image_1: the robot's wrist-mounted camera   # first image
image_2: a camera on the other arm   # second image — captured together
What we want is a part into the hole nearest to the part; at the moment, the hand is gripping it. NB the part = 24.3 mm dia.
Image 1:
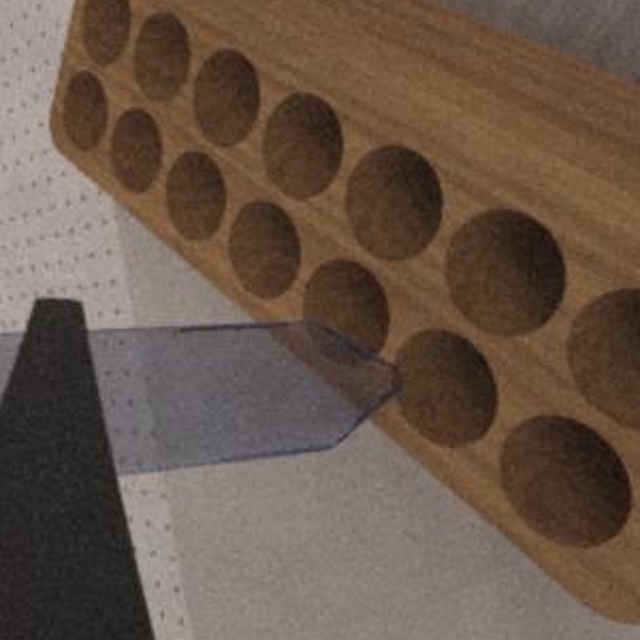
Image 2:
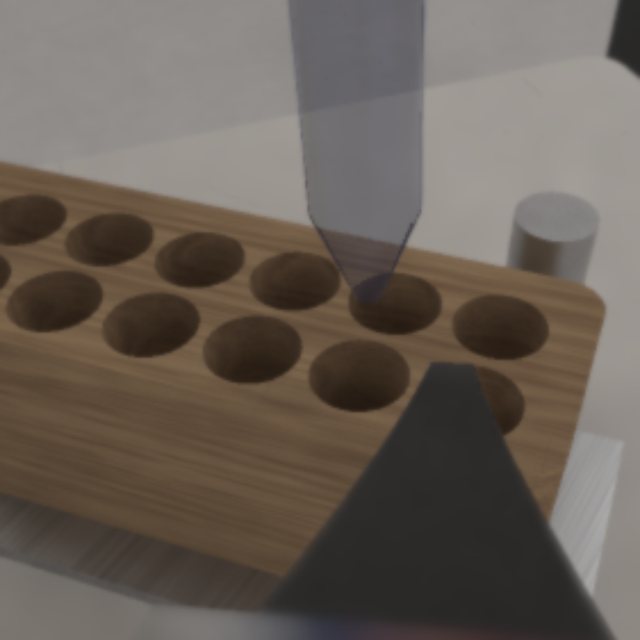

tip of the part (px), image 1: (390, 379)
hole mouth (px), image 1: (441, 388)
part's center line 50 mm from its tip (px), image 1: (188, 395)
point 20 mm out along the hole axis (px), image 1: (375, 404)
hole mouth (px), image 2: (359, 374)
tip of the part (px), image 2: (368, 295)
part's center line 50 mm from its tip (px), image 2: (359, 68)
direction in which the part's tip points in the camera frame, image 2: [0.03, 0.69, 0.73]
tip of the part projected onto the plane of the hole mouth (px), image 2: (368, 357)
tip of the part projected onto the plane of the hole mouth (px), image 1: (455, 364)
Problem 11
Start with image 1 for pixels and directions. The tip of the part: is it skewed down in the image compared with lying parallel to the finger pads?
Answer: yes
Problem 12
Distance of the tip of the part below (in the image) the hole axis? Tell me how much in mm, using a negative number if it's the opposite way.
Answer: -4.1
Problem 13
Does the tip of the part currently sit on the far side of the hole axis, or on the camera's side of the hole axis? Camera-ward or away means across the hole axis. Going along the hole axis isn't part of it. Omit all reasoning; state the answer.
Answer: camera's side
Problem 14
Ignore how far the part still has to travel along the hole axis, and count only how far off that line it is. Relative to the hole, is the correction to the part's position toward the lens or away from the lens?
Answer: Away from the lens
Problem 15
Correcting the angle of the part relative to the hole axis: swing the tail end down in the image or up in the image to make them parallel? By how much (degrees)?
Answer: down, 5.8°
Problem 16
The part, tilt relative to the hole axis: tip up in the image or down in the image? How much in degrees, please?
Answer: down, 5.8°
